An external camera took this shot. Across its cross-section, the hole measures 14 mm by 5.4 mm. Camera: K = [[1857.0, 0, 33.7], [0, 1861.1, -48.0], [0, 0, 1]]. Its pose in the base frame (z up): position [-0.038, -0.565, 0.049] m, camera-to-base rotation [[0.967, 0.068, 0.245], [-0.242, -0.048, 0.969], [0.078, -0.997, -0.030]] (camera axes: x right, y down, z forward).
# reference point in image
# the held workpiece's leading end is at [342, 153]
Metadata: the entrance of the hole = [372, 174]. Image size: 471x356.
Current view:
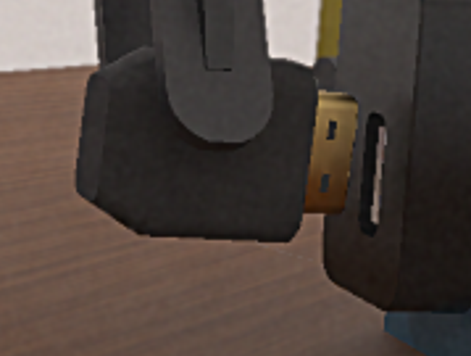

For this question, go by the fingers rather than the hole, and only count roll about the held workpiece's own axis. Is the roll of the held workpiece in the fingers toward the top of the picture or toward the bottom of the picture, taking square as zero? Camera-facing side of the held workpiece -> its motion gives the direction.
down
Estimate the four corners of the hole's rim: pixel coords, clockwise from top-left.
[367, 109], [387, 116], [376, 239], [357, 230]
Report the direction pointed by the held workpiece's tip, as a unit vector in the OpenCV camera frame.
[0.94, 0.10, 0.33]
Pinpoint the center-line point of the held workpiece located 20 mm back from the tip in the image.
[181, 143]
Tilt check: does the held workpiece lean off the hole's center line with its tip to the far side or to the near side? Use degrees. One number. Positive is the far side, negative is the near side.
5.4
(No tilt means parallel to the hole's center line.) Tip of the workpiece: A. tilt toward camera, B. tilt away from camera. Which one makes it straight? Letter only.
A
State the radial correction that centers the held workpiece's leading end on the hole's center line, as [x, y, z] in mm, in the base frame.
[0.0, 0.0, -2.2]
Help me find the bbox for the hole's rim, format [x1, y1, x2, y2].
[357, 109, 387, 239]
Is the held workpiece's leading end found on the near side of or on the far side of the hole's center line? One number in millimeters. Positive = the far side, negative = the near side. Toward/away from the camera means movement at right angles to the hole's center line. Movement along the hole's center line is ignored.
-0.3
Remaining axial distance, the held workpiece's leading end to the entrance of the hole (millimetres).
3.8 mm
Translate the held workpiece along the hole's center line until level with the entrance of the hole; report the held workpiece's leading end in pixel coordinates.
[373, 155]
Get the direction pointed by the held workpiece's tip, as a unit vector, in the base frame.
[1.00, 0.09, -0.03]
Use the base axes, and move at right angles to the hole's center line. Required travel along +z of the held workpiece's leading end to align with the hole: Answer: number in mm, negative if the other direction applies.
-2.2
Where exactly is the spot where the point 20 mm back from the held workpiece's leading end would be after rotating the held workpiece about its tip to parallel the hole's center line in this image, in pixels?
[175, 146]
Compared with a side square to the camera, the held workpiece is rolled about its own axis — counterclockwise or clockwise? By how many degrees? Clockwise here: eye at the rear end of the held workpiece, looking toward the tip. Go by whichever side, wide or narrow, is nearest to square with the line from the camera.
clockwise, 9.7°
